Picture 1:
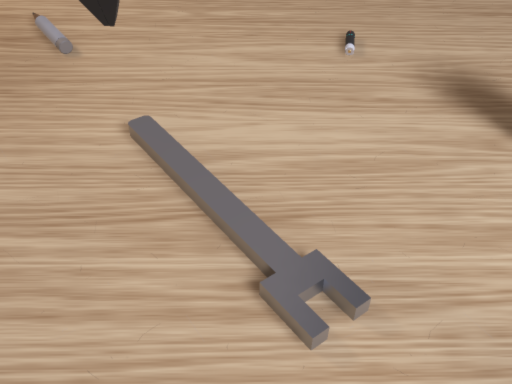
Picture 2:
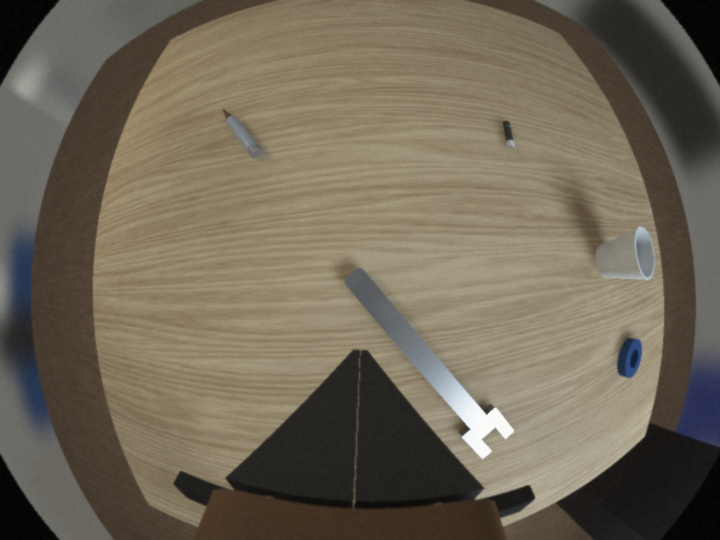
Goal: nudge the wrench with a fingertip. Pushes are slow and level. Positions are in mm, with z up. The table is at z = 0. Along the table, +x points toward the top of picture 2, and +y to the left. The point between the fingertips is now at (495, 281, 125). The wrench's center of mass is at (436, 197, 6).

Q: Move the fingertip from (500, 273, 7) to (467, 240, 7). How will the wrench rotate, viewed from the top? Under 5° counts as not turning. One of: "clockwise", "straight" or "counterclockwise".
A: straight
